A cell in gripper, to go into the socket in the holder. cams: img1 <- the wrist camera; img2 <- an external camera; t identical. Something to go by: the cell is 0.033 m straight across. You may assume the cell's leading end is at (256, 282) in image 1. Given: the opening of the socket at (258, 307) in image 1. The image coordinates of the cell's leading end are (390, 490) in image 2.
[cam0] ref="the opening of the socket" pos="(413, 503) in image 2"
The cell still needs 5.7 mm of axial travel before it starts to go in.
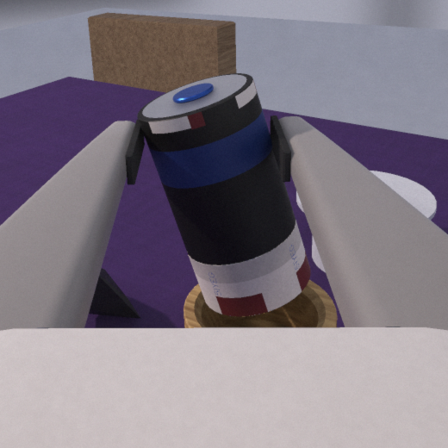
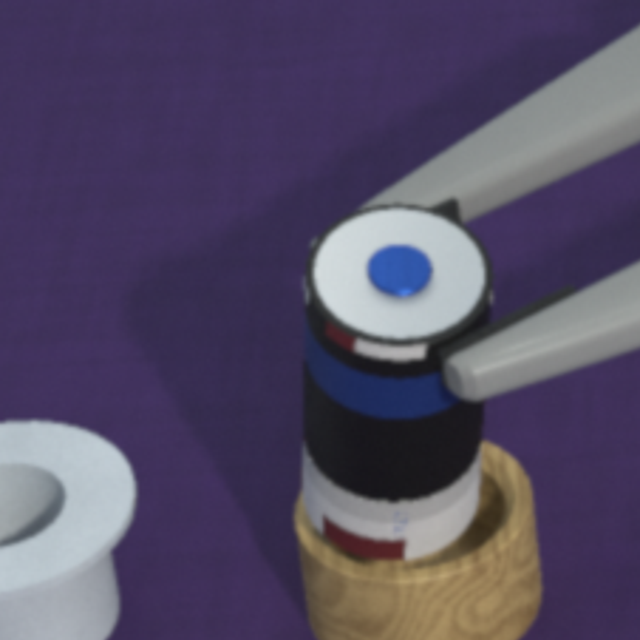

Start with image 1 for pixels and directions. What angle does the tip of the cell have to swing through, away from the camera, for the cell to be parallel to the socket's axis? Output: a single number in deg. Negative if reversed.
0
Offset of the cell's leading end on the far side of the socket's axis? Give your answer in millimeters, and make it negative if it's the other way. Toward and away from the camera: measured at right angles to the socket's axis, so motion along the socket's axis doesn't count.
4.5
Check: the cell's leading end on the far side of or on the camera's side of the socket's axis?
far side
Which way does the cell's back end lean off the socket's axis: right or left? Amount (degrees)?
left, 16°
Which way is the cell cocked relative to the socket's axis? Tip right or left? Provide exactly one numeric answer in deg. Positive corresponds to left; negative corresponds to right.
-16
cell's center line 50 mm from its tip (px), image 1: (206, 131)
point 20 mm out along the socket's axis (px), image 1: (258, 248)
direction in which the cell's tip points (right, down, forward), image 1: [0.32, 0.90, 0.29]
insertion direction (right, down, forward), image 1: [0.06, 0.94, 0.35]
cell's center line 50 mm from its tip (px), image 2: (397, 313)
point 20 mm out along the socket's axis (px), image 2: (402, 417)
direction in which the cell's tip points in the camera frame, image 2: [-0.05, 0.72, 0.69]
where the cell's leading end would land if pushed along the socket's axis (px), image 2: (393, 514)
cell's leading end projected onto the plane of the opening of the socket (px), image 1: (256, 298)
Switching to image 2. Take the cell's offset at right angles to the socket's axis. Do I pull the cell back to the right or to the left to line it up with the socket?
right
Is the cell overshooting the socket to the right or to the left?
left
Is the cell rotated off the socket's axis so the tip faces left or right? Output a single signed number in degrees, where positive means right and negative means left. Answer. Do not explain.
-6
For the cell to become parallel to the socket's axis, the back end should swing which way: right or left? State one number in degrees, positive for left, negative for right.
6
